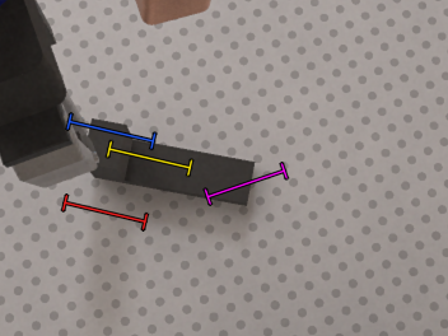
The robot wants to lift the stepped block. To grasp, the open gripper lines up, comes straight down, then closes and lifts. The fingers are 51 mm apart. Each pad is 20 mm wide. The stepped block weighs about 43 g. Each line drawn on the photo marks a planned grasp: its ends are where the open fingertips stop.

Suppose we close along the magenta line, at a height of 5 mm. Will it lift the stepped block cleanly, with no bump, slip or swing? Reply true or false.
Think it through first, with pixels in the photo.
Open fingertips: [207, 196] and [284, 170]
Way in: a finger hits the stepped block at [202, 181].
Answer: false
